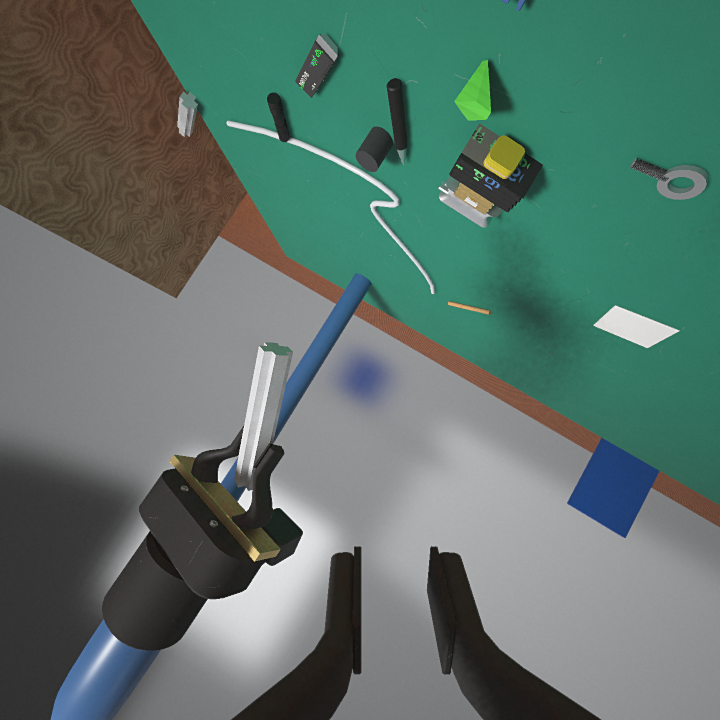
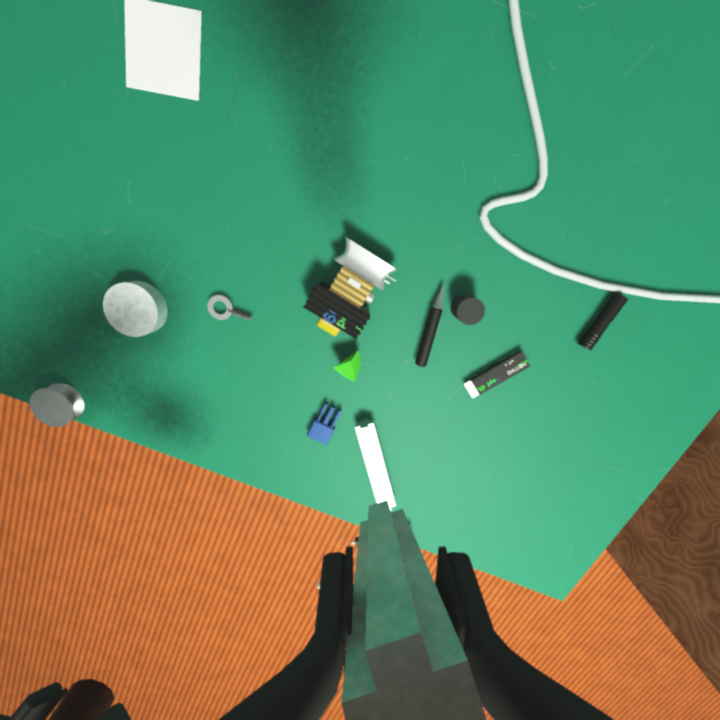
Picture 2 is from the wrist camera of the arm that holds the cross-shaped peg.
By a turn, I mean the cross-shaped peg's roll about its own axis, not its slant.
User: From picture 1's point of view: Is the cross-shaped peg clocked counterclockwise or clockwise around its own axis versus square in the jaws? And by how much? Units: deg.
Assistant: Clockwise, 17°

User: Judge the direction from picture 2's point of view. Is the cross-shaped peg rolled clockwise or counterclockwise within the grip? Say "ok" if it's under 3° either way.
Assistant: Counterclockwise

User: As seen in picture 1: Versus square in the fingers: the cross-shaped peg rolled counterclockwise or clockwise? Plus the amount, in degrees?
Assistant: Clockwise, 17°

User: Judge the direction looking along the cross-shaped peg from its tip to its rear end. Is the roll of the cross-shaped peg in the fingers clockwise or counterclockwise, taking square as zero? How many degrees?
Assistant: Clockwise, 17°
